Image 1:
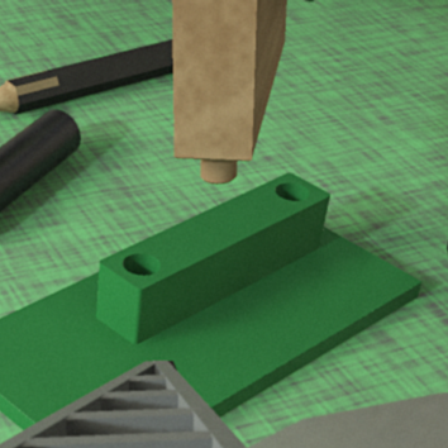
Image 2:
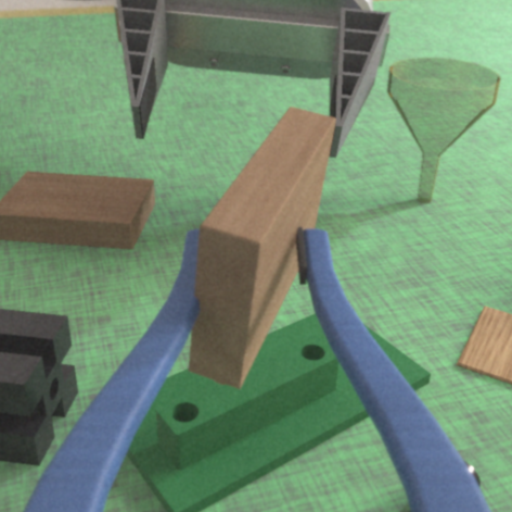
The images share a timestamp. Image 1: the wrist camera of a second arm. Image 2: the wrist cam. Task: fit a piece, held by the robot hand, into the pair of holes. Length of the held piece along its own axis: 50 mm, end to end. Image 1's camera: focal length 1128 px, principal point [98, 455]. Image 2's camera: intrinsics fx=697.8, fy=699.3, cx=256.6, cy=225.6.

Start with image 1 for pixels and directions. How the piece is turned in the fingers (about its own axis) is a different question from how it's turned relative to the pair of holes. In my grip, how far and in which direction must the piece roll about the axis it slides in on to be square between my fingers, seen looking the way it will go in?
20° counterclockwise
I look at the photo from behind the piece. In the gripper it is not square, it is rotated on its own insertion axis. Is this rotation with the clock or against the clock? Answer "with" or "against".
with
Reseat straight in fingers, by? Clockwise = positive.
-20°
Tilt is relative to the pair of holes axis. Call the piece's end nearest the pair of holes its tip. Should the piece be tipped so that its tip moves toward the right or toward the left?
Its tip should move toward the left.
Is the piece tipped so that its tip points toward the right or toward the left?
Its tip points toward the right.
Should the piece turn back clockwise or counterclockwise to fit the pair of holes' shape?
clockwise
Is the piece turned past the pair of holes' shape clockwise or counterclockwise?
counterclockwise
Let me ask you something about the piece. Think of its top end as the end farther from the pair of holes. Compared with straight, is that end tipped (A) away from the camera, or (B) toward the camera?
A
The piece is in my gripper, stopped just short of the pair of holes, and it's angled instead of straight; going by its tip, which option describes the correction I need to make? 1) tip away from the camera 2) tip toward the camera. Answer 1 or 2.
1
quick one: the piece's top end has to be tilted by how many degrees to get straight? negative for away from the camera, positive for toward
+5°
